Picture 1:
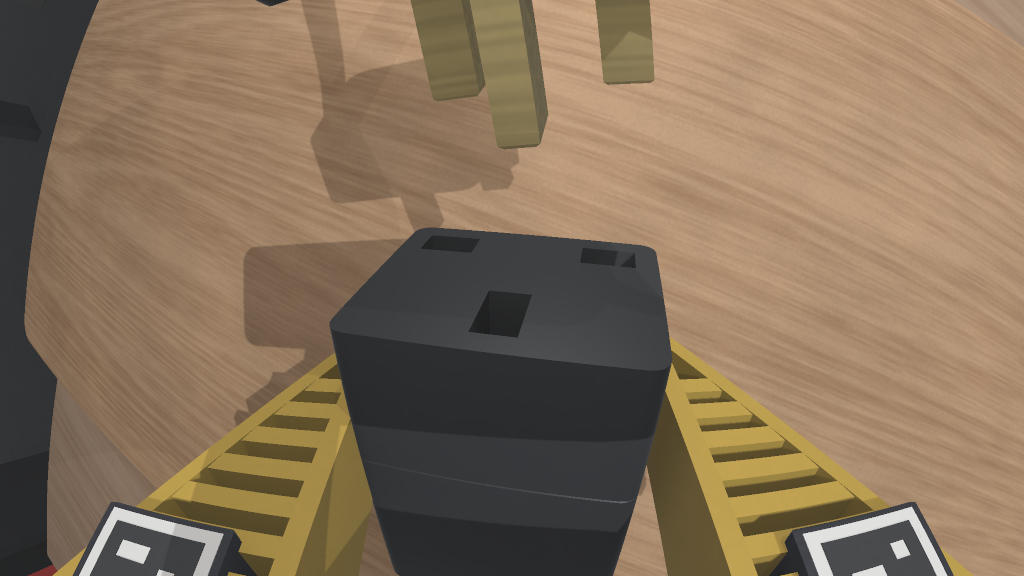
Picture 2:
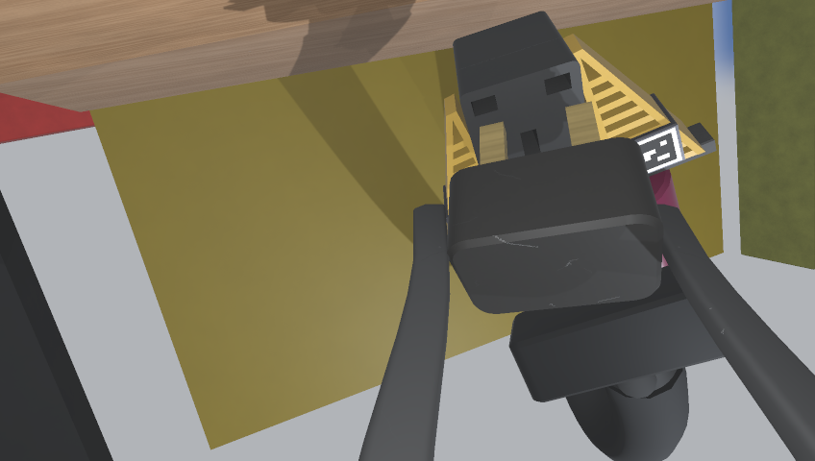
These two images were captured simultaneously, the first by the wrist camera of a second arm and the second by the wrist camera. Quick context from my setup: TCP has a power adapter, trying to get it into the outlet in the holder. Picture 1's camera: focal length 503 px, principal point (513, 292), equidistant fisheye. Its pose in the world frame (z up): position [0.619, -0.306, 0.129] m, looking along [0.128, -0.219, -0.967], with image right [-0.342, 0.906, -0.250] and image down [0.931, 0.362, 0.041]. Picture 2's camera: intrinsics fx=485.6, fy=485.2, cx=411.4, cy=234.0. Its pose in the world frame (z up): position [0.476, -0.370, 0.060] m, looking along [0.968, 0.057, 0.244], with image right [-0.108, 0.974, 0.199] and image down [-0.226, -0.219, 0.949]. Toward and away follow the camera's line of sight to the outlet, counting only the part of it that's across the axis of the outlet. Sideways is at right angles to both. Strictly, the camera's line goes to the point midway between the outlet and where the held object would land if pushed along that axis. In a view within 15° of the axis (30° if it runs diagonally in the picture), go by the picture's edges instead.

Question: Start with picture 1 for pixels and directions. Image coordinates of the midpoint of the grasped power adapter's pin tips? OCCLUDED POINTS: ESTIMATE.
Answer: (533, 109)
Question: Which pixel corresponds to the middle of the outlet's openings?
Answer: (515, 281)
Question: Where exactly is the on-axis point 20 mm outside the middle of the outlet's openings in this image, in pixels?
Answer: (517, 112)
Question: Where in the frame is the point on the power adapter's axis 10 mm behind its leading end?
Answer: (520, 23)
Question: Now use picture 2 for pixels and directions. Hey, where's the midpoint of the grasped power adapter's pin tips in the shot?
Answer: (540, 145)
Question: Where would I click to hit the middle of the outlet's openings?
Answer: (526, 122)
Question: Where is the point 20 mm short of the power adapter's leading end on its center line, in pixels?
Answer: (546, 200)
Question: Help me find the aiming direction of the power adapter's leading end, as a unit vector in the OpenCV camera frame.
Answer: [0.07, -0.80, 0.59]
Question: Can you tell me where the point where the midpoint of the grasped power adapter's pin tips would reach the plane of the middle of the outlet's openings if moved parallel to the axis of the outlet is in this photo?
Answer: (528, 112)
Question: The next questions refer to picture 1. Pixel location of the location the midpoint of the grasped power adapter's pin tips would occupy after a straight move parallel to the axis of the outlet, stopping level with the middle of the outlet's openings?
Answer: (529, 270)
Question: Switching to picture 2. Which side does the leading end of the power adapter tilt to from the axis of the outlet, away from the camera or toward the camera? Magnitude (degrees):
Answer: 11.1° toward
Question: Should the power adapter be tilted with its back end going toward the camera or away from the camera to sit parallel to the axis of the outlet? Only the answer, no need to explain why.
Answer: Toward
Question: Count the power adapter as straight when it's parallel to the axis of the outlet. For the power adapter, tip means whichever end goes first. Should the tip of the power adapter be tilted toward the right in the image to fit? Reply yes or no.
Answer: no
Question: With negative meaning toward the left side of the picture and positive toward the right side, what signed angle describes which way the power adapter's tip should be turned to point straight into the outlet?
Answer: -8.7°
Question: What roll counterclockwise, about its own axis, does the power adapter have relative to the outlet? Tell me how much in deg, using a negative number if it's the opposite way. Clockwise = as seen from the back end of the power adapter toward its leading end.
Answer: 1.3
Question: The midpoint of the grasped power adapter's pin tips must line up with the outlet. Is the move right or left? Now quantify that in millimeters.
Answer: 1.6 mm left
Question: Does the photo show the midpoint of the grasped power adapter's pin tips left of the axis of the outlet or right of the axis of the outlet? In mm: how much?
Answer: 1.6 mm right
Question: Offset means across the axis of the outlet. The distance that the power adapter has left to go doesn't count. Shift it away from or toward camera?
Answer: Away
